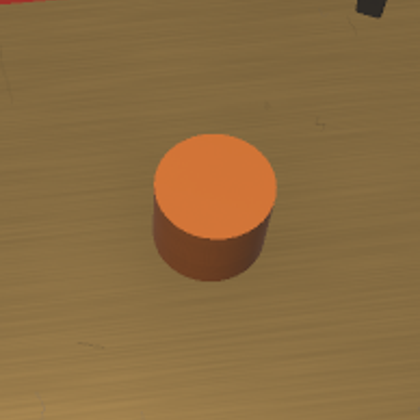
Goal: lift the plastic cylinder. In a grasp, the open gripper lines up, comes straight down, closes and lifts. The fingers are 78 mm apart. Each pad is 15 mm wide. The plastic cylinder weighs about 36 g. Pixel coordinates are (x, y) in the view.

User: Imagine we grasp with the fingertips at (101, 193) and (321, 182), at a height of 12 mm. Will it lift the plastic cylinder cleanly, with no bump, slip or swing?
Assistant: Yes
